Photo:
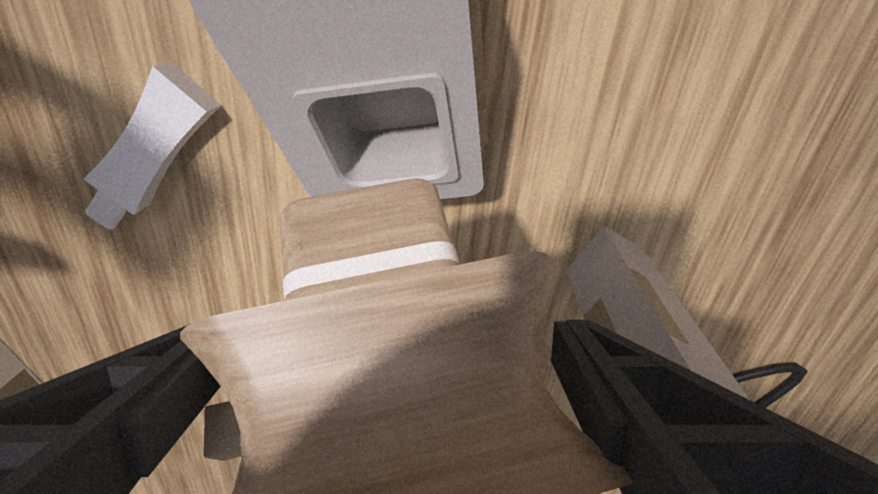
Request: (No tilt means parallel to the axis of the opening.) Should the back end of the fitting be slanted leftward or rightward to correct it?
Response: It should be slanted leftward.

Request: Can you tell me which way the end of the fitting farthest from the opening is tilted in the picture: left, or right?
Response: Right

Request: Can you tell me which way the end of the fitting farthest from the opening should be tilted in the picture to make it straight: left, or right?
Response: Left

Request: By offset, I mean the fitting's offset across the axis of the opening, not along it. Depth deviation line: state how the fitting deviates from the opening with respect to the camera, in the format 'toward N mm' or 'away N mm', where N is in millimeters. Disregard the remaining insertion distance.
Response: toward 6.8 mm

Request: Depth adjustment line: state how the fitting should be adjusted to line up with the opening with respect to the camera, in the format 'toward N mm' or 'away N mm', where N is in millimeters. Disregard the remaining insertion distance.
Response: away 6.8 mm

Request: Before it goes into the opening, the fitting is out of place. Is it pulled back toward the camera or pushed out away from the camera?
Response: Pulled back

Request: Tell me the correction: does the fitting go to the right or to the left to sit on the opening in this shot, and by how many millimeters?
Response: To the right, 2.1 millimeters

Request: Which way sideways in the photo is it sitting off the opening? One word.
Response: left

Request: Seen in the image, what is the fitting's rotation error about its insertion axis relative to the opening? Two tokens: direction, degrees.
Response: clockwise 8

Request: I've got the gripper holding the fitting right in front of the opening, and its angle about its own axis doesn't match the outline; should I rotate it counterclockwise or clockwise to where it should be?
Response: Rotate it 8° counterclockwise.
